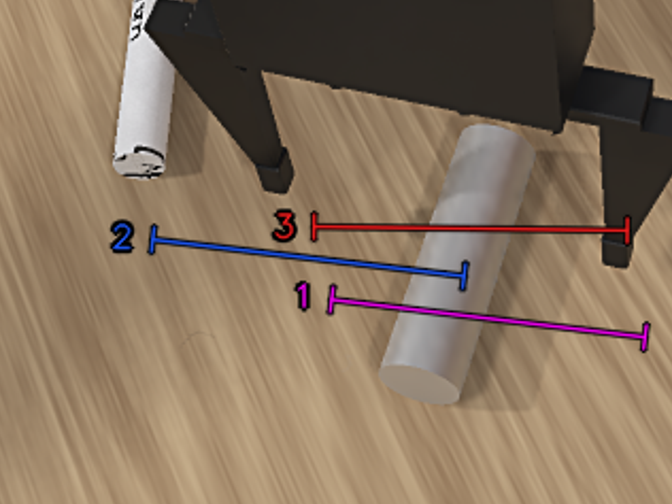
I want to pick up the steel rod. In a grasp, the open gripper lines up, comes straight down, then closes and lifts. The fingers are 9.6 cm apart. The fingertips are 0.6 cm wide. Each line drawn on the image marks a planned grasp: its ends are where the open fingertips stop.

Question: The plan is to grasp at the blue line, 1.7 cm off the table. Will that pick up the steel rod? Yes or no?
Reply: No
